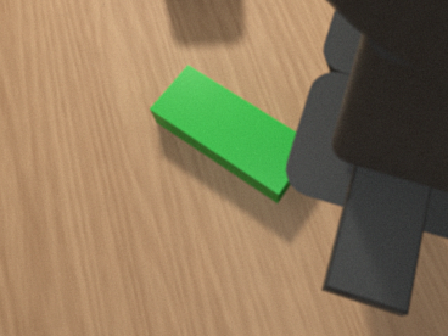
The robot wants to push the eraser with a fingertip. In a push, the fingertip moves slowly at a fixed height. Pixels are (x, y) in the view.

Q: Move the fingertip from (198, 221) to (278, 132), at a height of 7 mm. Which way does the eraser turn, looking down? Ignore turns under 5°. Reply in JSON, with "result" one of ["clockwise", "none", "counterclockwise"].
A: {"result": "counterclockwise"}
